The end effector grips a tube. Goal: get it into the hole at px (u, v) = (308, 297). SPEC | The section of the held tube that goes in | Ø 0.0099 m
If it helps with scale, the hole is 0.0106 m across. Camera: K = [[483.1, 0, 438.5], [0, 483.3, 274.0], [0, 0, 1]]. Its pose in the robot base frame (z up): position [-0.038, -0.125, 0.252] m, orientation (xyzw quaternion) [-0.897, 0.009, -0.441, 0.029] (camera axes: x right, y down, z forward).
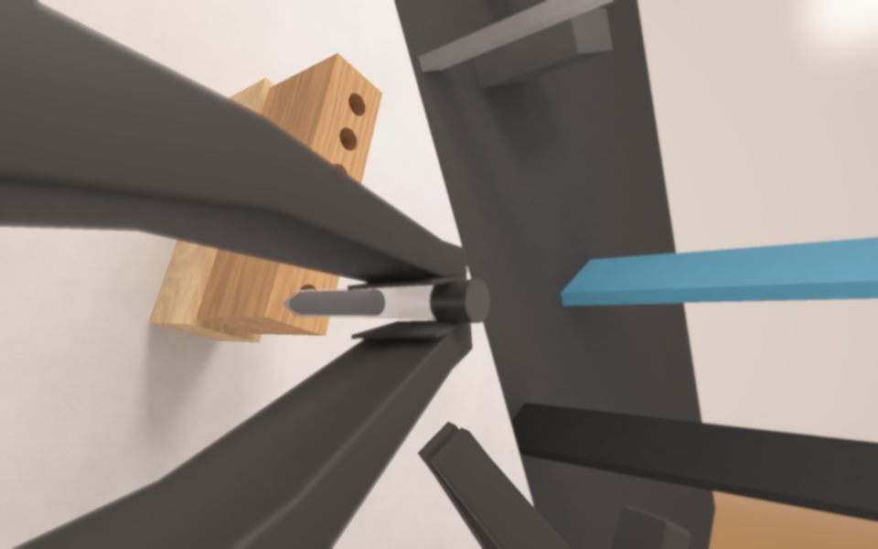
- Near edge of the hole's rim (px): (297, 297)
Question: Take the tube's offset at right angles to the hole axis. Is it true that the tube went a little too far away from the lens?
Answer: No
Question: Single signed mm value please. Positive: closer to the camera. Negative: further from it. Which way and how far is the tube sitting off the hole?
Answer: 14.3
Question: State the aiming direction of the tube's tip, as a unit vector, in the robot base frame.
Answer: [0.00, 0.01, -1.00]
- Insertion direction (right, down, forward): [-0.79, 0.06, 0.61]
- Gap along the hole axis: 5.2 mm
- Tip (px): (286, 303)
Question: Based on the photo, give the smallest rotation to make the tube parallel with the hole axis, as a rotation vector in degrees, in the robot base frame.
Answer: [-1, 0, 0]
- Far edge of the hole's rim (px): (319, 296)
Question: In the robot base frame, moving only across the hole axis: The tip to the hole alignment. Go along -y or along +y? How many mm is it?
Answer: 2.3 mm +y
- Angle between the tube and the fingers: 75°
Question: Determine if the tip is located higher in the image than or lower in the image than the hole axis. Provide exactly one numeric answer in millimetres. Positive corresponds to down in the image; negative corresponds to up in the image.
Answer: +2.2
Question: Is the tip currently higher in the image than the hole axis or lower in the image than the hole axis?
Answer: Lower
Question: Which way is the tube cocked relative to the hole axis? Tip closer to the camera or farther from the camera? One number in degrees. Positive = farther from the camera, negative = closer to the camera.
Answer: 0
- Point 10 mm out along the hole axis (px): (324, 296)
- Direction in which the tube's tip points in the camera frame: [-0.79, 0.05, 0.61]
